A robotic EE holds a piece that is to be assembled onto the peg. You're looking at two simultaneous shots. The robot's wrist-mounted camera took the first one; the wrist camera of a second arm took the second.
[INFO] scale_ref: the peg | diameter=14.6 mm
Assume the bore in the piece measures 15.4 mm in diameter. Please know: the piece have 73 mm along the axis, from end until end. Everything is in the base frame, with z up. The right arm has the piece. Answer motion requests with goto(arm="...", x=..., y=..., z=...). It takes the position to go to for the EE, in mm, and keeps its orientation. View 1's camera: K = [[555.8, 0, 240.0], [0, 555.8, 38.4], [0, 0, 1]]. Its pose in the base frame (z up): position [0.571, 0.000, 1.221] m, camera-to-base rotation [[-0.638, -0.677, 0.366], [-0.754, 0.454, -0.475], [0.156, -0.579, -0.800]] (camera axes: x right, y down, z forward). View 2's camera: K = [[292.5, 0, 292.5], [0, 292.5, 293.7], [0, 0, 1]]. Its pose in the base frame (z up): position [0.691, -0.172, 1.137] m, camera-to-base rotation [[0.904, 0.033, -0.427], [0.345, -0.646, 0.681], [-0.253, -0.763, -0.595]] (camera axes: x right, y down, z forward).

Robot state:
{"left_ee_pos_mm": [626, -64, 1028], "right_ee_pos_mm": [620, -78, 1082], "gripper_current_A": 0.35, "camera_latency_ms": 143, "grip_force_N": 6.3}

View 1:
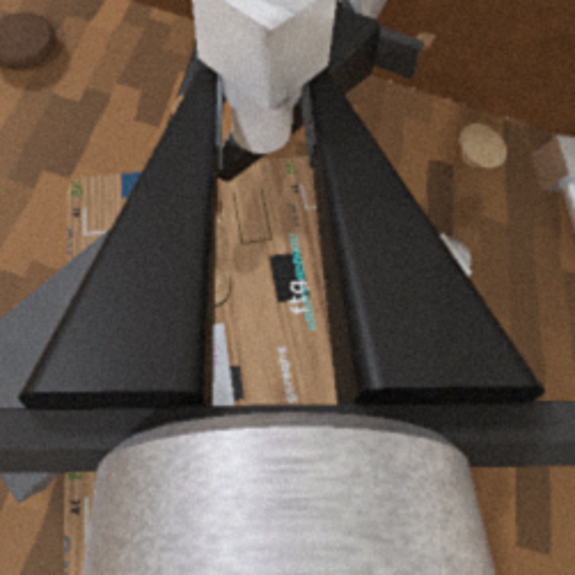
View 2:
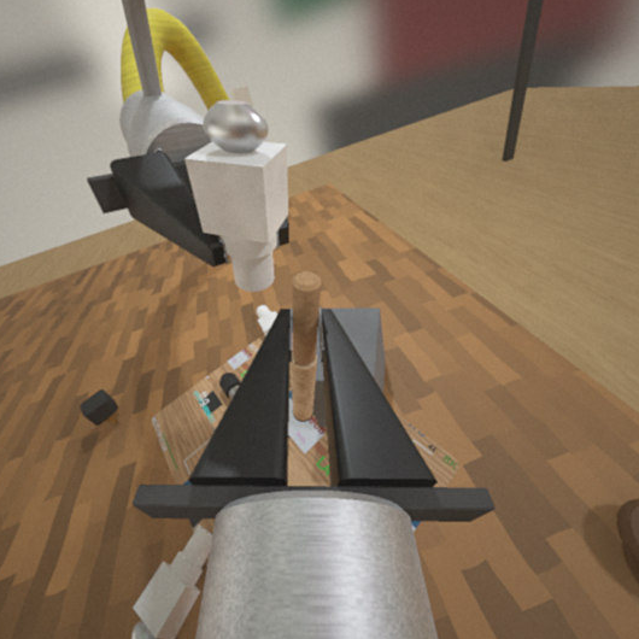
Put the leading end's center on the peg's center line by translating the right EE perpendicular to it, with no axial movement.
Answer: goto(arm="right", x=643, y=-68, z=1076)
